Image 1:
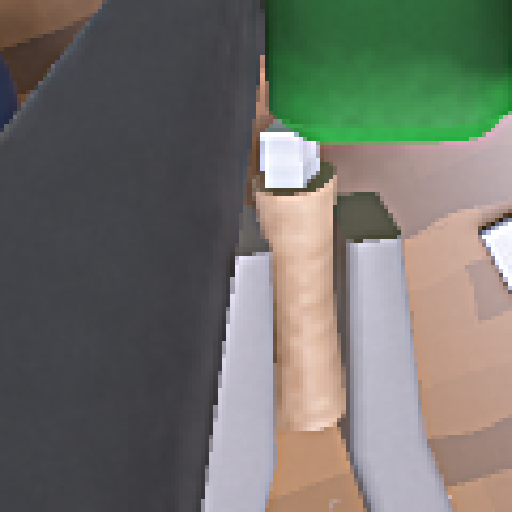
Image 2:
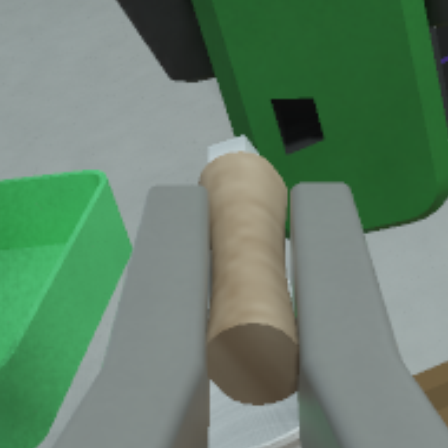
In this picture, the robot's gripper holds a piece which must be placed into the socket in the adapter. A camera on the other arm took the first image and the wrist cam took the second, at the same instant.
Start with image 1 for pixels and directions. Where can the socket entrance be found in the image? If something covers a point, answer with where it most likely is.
(351, 72)
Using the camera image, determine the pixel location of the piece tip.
(290, 122)
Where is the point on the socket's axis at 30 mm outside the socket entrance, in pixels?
(359, 408)
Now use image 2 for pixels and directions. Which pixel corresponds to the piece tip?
(241, 158)
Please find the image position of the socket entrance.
(298, 123)
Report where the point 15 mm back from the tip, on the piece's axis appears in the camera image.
(249, 266)
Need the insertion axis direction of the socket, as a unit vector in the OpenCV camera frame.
[-0.07, -0.59, 0.81]
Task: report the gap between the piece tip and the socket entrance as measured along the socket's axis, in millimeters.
4.2
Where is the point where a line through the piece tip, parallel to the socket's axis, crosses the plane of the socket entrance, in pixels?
(241, 133)
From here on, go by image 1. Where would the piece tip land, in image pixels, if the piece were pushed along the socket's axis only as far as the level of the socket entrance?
(288, 74)
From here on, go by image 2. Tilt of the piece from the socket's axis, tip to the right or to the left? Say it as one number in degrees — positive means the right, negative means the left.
-2
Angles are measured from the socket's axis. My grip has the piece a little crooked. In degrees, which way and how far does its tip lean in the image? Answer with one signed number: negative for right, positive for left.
2°
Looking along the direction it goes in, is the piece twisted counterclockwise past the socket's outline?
Yes.
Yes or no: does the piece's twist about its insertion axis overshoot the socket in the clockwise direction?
No
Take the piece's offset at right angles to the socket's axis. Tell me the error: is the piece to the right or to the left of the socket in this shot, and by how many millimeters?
To the left, 5.2 millimeters
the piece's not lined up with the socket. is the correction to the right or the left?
to the right
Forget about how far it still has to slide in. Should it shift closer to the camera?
Yes
